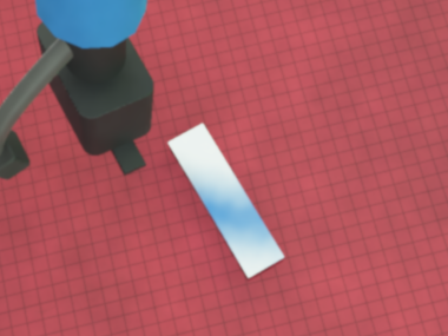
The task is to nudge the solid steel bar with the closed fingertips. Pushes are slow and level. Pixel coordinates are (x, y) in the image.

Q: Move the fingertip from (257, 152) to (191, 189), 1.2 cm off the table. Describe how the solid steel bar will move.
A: It slides, and turns counterclockwise by about 30° (seen from above).

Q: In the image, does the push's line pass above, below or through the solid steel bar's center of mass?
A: Above it

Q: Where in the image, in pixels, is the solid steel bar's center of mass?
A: (225, 201)
